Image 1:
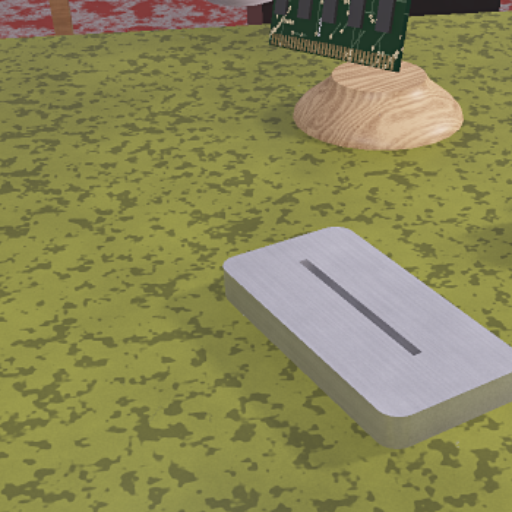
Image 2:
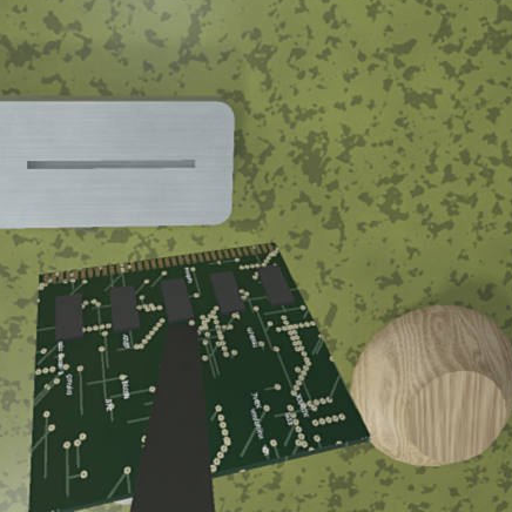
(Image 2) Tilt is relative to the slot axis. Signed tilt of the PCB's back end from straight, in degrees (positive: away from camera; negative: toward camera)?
+15°
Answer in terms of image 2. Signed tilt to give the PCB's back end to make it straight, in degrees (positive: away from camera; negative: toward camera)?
-15°
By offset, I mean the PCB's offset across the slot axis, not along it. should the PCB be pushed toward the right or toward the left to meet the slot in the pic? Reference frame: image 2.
toward the left
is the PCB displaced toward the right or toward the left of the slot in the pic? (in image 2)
toward the right
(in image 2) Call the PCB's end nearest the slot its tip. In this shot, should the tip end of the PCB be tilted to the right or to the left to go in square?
It should be tilted to the right.
